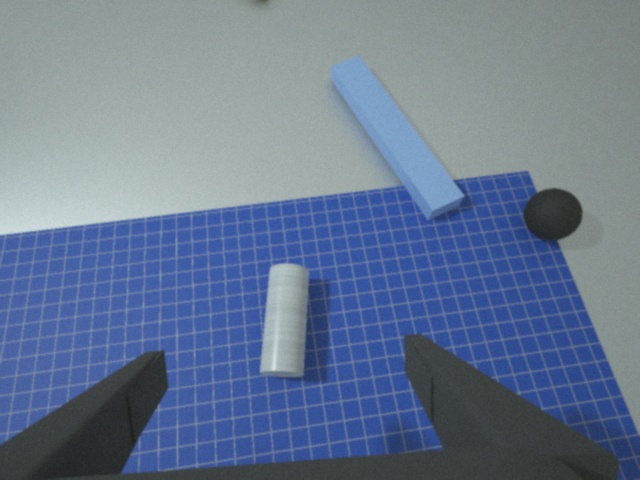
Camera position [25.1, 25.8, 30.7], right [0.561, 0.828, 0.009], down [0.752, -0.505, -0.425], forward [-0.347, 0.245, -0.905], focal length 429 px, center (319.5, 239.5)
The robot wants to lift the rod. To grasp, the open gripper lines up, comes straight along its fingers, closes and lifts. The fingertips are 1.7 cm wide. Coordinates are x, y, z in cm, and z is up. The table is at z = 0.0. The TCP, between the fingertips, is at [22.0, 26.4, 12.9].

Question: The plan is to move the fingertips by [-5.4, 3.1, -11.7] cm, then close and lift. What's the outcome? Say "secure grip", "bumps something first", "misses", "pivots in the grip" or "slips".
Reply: secure grip

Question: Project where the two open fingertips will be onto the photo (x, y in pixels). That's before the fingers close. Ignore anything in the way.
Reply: [225, 302] and [360, 294]

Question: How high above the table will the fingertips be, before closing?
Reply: 1.2 cm

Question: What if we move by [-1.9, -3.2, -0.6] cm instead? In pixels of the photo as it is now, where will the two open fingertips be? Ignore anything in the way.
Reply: [80, 377] and [313, 361]

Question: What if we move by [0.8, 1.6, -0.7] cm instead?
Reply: [214, 364] and [442, 349]

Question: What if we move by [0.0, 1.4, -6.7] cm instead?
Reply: [228, 372] and [400, 361]

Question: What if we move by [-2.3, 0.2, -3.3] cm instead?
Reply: [171, 335] and [366, 323]

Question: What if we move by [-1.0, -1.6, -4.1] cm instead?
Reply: [154, 382] and [350, 369]

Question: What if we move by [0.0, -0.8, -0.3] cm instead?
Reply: [150, 381] and [387, 365]
